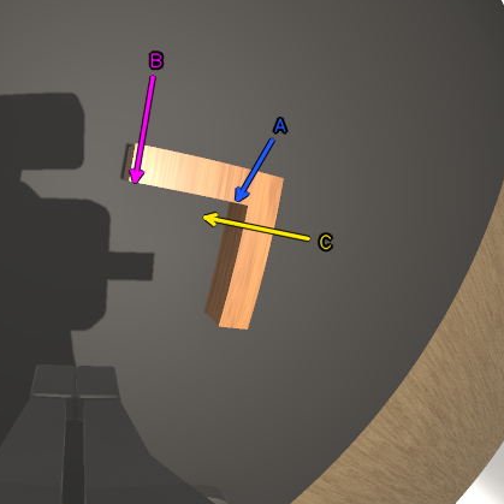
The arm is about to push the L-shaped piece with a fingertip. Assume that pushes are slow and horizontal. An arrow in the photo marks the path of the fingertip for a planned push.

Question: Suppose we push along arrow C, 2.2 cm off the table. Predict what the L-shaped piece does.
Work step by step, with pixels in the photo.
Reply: The push goes from [308, 238] to [205, 217].
In the photo, it goes mostly left.
The center of mass is at [221, 218]. Projected to the push's height, it's at [225, 219].
The push's line passes through the center of mass.
Pushing left, through the center of mass, slides it with almost no turn.
Answer: It slides along with almost no turn.
